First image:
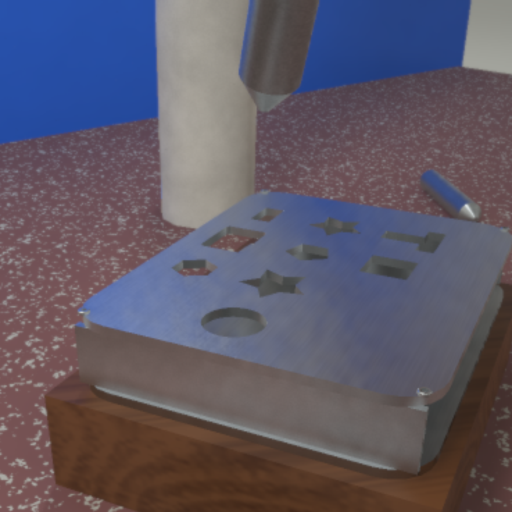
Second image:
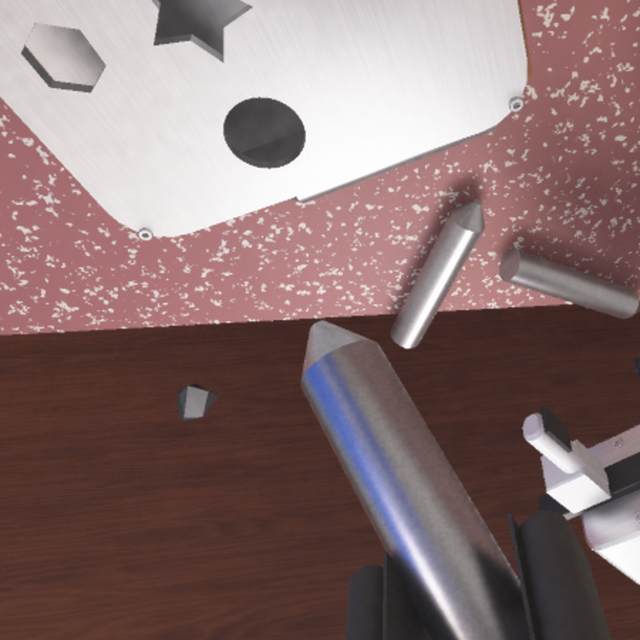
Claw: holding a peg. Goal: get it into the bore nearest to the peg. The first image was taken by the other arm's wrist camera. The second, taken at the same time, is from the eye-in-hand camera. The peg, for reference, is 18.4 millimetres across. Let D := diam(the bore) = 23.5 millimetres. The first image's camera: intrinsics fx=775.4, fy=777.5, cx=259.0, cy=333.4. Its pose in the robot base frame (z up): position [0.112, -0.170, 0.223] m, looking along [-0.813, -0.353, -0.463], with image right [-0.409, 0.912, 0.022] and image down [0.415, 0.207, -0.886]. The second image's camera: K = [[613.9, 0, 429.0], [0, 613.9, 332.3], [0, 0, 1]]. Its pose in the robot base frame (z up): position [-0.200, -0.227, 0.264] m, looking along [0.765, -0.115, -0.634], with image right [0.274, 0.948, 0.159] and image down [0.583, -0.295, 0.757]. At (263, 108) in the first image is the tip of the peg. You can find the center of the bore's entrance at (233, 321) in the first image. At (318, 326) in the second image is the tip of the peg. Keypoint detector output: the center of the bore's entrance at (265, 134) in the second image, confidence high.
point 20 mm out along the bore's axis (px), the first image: (234, 269)
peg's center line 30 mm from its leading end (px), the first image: (281, 14)
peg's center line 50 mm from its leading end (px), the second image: (434, 535)
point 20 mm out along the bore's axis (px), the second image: (264, 175)
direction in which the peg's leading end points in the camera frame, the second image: [-0.50, -0.78, 0.37]
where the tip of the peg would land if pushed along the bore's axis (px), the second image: (306, 133)
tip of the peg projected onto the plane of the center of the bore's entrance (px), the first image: (258, 333)
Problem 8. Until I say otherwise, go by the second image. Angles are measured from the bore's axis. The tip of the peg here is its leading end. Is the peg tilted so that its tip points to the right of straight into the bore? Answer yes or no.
no
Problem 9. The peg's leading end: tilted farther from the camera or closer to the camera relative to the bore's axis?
closer
